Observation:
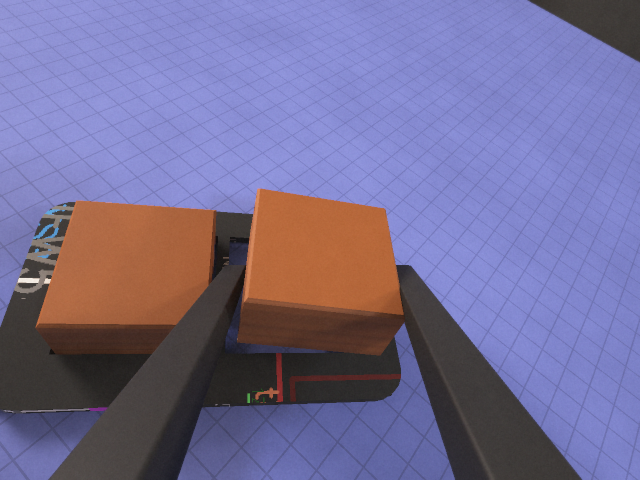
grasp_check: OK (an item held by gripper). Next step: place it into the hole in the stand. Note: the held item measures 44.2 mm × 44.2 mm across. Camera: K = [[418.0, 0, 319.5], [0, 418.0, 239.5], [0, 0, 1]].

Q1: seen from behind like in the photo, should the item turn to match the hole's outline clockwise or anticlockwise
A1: anticlockwise

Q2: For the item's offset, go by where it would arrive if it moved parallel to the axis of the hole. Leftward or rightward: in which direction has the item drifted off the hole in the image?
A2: Rightward

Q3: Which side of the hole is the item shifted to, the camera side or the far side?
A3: The camera side, 4 mm.

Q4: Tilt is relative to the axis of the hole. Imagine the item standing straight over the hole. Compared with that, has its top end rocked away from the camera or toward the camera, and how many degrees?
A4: Away from the camera, 6 degrees.

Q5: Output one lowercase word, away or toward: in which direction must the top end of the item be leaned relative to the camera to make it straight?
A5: toward

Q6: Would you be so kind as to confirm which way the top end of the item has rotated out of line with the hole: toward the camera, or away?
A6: Away
